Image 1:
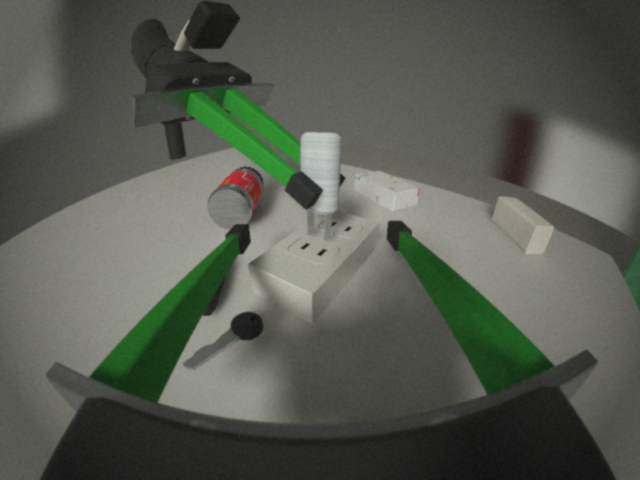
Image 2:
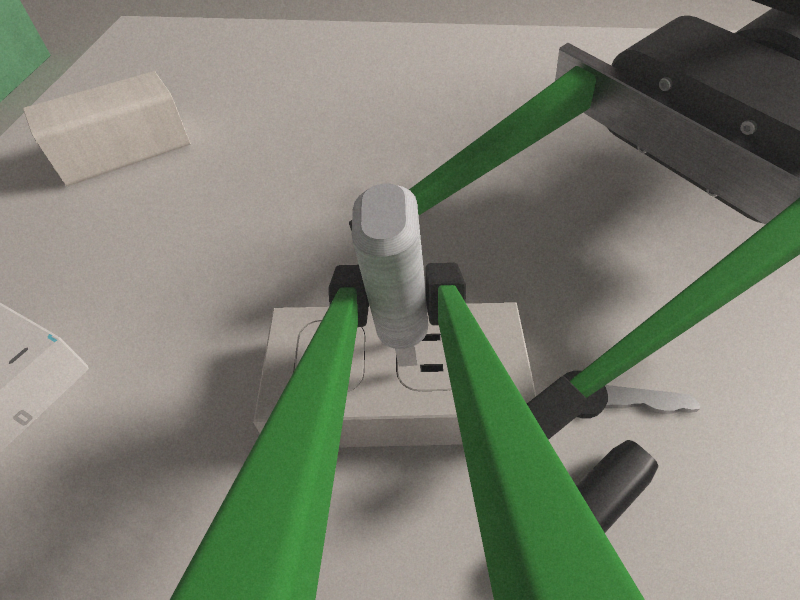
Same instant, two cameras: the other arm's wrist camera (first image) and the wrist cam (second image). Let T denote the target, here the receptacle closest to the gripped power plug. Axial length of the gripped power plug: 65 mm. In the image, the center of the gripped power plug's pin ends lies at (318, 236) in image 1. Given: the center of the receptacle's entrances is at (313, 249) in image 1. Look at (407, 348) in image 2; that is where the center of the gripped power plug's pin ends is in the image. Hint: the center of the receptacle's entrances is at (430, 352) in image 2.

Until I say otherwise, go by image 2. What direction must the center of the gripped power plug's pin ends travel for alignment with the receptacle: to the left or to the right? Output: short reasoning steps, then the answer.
Bottom at (407, 348), receptacle at (430, 352)
Gap along the axis ≈ 4.9 mm
Pushed straight in, it lands at (407, 355)
Its miss has a component of 22.9 px to the left
Scale that way ≈ 2.85 px/mm
Offset = 22.9 / 2.85 = 8.0 mm
Final answer: Right
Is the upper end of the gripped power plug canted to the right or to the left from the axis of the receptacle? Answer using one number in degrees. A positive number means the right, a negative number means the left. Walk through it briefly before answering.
Bottom at (407, 348)
50 mm back along its center line: (390, 251)
If it were straight, that would be at (407, 245)
The difference has a component of 16.8 px to the left
At about 3.81 px/mm, that's 16.8 / 3.81 = 4.4 mm
Its upper end leans asin(4.4 / 50) = 5° that way, so its bottom points to the right
Final answer: -5
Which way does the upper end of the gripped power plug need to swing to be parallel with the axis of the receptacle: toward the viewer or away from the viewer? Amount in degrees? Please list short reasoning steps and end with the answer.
If it were straight, the gripped power plug would be seen about 33° from end-on
It's seen about 31° from end-on
Its upper end leans 33 - 31 = 2° toward the viewer, so its bottom points away from the viewer
Final answer: 2° away
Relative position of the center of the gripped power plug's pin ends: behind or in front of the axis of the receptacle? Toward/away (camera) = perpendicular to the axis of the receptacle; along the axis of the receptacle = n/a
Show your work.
Image 2: bottom at (407, 348), receptacle at (430, 352)
Image 1: bottom at (318, 236), receptacle at (313, 249)
Let g be the gap along the axis, d the offset away from image 2's camera, and s the offset to the right in image 2
s ≈ -8.1 mm
In image 2 it looks 0.8 mm out along the axis: 0.54 g + 0.84 d + 0.04 s = 0.8
In image 1 it looks 8.3 mm out along the axis: 0.83 g - 0.35 d - 0.43 s = 8.3
Solving: g = 5.0 mm, d = -1.9 mm
Final answer: In front
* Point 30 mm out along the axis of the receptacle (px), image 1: (313, 205)
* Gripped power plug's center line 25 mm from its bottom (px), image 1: (319, 198)
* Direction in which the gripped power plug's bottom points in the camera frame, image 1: [-0.02, 0.90, 0.44]
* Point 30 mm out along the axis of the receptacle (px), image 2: (434, 299)
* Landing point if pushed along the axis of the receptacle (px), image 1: (318, 242)
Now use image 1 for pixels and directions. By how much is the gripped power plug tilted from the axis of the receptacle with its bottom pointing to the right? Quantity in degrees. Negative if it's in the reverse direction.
-1
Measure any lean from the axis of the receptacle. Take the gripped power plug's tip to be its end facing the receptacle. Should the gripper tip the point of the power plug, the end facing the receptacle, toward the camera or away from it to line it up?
Away from it
